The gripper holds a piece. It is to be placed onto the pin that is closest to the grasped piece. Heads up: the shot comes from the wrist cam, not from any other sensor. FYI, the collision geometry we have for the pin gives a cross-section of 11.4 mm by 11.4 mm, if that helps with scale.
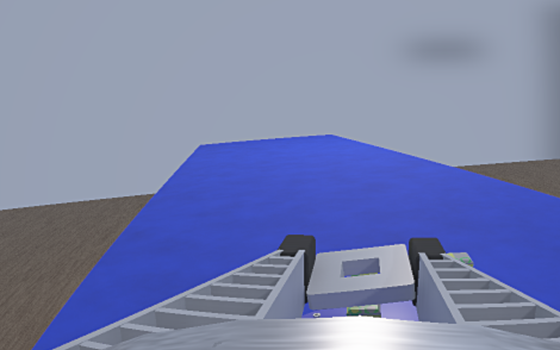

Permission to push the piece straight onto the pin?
No. Swing the piece's top 5 degrees right and 3 degrees farther from the camera, pivoting on its lower end. Move the piece 7.2 mm farther from the camera. Then slide it straight on.

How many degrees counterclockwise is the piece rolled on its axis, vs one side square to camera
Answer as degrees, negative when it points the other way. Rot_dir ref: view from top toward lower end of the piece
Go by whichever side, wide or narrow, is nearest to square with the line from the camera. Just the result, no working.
-4

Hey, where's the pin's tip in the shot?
[363, 303]

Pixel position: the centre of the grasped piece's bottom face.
[362, 282]

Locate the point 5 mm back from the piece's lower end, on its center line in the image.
[360, 268]

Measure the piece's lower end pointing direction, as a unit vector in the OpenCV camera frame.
[0.13, 0.96, 0.25]

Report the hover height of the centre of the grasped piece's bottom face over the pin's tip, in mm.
11.0 mm

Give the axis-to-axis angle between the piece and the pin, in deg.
6 degrees
